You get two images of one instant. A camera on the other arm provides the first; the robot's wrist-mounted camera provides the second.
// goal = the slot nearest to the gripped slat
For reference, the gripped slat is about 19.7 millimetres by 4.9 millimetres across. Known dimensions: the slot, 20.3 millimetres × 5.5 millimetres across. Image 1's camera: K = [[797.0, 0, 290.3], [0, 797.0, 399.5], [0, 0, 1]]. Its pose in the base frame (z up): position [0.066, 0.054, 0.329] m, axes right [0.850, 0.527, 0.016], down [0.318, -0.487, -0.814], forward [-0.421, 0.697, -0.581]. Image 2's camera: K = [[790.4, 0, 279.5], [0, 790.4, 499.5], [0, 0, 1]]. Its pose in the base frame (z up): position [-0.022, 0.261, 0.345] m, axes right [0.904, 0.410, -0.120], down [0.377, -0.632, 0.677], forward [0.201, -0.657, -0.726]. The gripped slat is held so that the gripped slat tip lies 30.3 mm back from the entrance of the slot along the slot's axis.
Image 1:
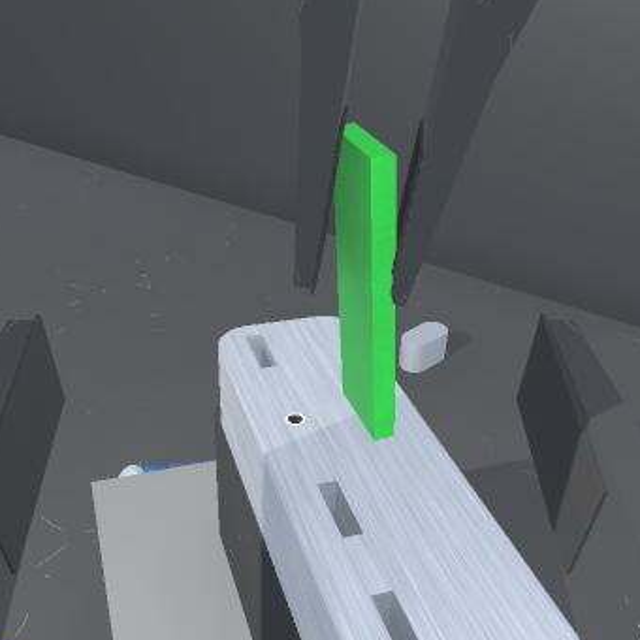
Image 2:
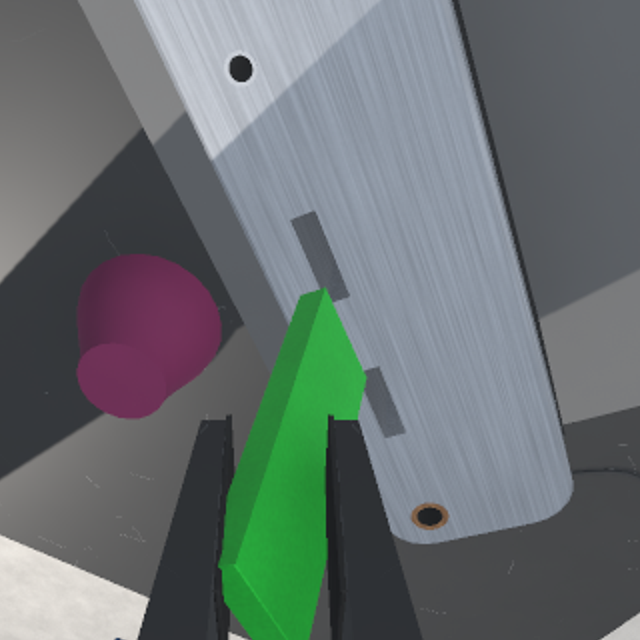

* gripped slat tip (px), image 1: (367, 413)
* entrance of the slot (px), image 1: (339, 508)
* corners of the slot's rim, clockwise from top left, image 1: (316, 484), (336, 480), (363, 533), (342, 537)
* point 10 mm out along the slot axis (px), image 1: (341, 478)
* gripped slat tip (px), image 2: (334, 337)
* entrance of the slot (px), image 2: (321, 259)
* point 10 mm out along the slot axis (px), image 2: (317, 282)
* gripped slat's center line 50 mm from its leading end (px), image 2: (277, 539)
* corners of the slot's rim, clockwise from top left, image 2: (290, 219), (314, 210), (350, 296), (326, 304)
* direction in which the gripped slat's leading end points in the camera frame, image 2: [0.20, -0.69, 0.69]
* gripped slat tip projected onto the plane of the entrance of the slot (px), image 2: (344, 260)
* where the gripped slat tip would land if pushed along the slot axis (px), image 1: (358, 509)
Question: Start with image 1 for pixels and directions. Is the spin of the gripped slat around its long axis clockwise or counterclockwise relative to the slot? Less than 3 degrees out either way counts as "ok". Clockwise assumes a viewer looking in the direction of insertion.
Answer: ok
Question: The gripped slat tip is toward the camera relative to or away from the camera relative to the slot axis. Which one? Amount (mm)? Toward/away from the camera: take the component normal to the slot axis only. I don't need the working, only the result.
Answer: 0 mm
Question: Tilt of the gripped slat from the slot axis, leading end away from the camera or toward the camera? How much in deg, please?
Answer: away, 2.0 degrees
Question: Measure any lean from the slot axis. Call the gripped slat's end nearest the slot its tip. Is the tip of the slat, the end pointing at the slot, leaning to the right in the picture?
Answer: Yes
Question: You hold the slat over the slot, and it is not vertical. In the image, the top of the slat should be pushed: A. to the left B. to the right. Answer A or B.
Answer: B
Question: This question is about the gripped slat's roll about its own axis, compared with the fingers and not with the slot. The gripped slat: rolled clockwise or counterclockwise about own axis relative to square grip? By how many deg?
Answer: counterclockwise, 25.5 degrees
